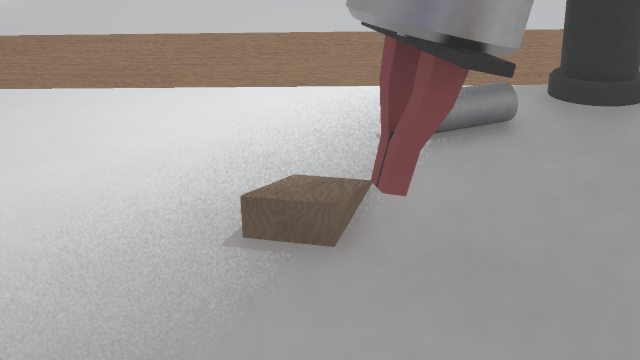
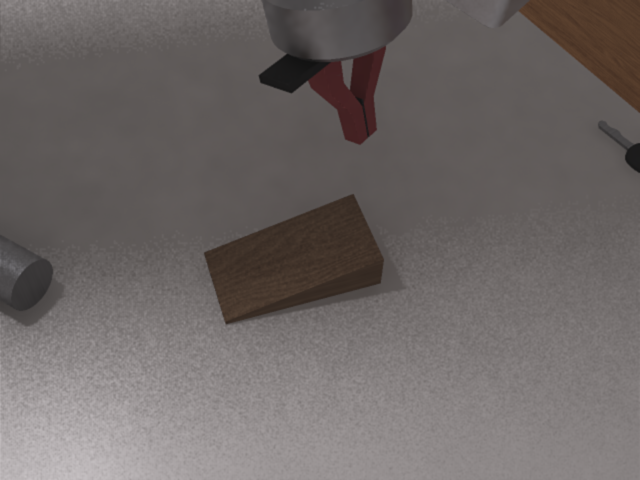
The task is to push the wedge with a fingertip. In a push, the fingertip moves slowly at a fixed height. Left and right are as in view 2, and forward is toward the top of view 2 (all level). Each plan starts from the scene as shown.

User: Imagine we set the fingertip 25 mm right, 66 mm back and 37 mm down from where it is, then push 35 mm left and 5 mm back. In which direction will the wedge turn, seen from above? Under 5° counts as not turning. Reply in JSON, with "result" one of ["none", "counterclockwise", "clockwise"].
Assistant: {"result": "none"}

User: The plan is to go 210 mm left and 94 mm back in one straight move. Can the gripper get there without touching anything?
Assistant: Yes

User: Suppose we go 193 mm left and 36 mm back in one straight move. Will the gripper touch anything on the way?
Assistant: No

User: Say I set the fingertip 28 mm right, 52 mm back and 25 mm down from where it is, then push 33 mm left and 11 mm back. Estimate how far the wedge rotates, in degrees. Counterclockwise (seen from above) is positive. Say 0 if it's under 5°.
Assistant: 0

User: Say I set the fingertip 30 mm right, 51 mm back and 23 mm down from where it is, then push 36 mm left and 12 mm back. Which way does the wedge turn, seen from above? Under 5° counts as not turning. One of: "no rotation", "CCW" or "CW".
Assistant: no rotation

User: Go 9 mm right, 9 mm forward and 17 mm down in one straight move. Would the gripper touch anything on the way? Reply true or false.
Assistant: false
